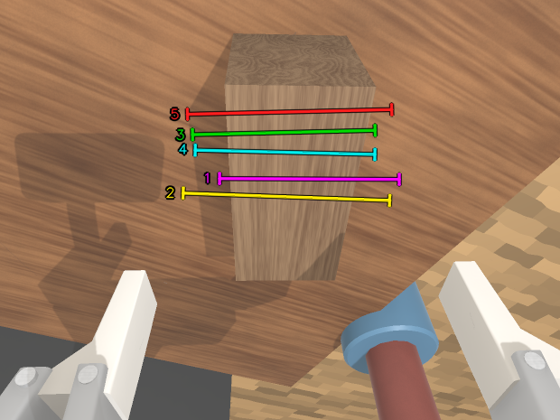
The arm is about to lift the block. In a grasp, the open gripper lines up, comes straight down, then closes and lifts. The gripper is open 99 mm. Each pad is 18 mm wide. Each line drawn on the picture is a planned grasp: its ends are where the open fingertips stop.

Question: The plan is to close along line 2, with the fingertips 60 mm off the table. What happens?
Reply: It's held firmly, and lifts cleanly.
